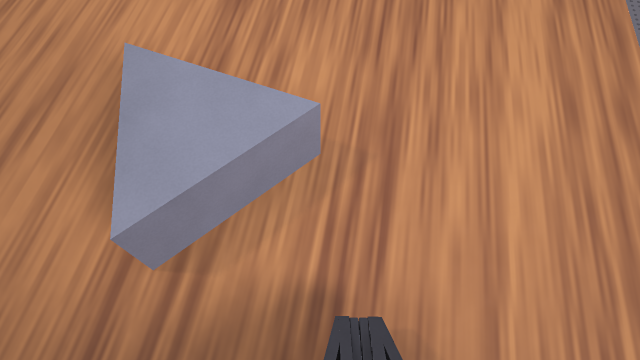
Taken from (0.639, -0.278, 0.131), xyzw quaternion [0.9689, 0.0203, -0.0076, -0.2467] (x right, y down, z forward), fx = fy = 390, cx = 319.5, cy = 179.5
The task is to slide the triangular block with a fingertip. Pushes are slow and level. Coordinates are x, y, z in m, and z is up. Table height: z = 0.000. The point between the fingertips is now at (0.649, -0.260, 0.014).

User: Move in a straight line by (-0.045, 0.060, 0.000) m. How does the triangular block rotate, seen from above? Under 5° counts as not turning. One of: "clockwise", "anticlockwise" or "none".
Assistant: anticlockwise
